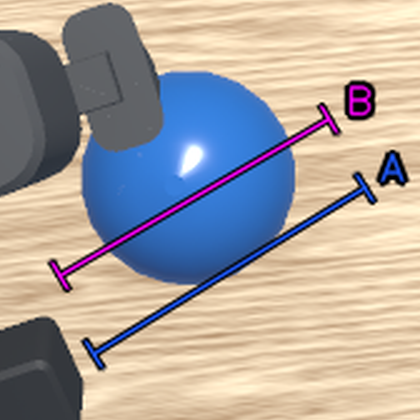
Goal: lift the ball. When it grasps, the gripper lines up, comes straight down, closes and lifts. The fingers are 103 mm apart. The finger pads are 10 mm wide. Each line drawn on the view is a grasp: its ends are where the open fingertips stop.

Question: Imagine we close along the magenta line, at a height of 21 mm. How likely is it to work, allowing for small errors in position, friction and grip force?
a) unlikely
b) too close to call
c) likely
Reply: c
